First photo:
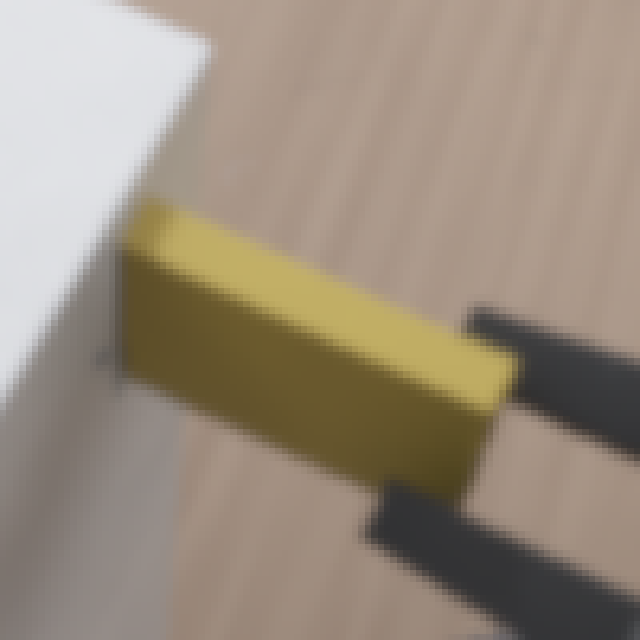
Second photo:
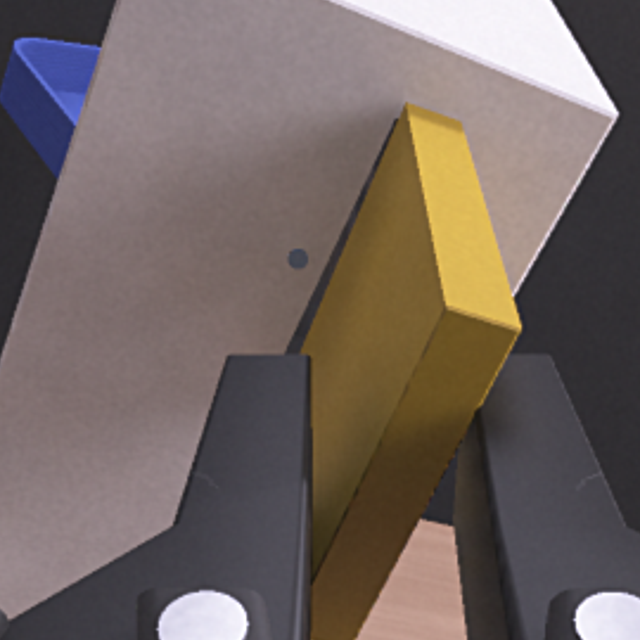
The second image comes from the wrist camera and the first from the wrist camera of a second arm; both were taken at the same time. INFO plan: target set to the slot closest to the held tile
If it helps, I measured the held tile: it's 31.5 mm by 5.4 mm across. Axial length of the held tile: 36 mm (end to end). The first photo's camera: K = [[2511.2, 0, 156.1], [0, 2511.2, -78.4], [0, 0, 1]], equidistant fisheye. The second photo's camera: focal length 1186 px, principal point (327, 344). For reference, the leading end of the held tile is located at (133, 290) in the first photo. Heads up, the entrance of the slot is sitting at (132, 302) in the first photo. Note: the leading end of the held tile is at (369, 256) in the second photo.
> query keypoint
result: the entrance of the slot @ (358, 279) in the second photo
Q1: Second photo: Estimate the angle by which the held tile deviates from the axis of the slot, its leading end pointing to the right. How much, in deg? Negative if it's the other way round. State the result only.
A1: 0
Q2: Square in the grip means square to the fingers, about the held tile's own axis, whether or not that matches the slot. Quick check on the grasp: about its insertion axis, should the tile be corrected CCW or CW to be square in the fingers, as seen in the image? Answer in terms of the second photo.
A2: CCW
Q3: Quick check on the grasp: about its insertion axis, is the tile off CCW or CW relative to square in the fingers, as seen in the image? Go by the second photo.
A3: CW
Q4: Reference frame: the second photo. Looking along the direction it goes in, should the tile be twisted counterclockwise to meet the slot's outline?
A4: No.
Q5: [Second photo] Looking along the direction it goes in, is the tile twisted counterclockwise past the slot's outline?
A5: Yes.
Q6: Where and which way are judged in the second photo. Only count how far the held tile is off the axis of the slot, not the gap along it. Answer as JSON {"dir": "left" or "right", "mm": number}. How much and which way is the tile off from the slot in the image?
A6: {"dir": "right", "mm": 1.3}
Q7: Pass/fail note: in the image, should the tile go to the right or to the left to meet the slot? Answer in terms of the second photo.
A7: To the left
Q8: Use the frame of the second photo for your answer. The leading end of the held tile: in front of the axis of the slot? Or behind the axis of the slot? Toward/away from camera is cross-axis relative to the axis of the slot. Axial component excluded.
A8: in front
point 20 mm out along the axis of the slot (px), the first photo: (321, 390)
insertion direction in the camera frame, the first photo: [-0.89, -0.38, 0.25]
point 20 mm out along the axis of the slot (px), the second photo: (367, 396)
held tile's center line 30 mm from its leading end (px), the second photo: (388, 443)
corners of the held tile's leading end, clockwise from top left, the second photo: (405, 101), (460, 120), (339, 389), (289, 375)
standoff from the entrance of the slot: 0.1 mm
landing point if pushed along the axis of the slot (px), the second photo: (369, 255)
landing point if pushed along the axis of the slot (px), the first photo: (132, 289)
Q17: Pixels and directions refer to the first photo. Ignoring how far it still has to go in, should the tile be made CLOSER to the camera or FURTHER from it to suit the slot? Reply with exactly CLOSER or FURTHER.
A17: FURTHER
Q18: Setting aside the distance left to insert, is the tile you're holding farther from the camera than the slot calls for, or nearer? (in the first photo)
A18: Nearer
